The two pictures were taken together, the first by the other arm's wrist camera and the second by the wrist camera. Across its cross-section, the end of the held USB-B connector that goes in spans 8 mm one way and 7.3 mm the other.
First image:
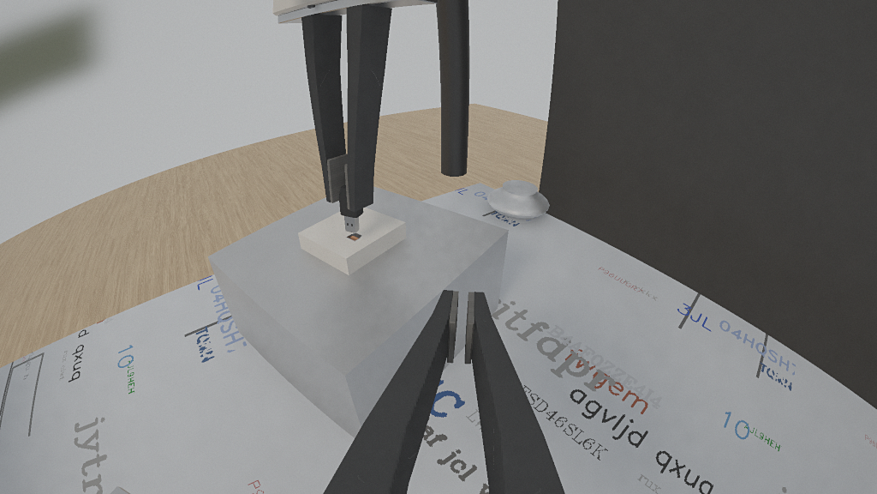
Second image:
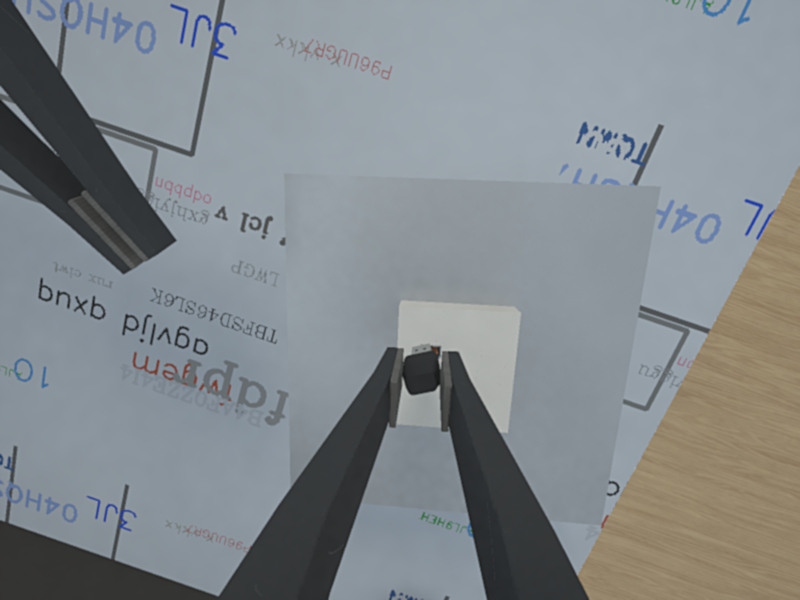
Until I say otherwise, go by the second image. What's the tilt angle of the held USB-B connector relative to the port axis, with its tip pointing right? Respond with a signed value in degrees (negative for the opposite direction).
0.3
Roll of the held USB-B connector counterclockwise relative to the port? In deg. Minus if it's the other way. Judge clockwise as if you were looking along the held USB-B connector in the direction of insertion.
16.6
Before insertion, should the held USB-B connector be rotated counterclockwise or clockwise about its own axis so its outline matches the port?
clockwise
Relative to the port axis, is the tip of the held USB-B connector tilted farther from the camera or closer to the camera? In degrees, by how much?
closer, 2.4 degrees
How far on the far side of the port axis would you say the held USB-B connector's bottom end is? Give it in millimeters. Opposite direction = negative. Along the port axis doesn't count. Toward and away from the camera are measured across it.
-3.7
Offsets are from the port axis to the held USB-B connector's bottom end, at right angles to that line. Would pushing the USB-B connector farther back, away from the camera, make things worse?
No
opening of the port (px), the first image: (354, 236)
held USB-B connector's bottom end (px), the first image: (353, 229)
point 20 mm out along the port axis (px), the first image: (351, 211)
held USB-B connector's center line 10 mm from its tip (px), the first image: (352, 216)
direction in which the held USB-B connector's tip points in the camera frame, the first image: [-0.04, 0.86, 0.51]
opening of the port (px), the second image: (430, 354)
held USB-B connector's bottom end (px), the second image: (422, 352)
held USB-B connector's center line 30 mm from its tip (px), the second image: (421, 382)
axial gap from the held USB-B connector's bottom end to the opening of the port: 8.3 mm
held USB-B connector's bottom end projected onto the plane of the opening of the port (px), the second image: (423, 346)
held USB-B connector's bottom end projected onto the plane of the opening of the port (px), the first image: (354, 240)
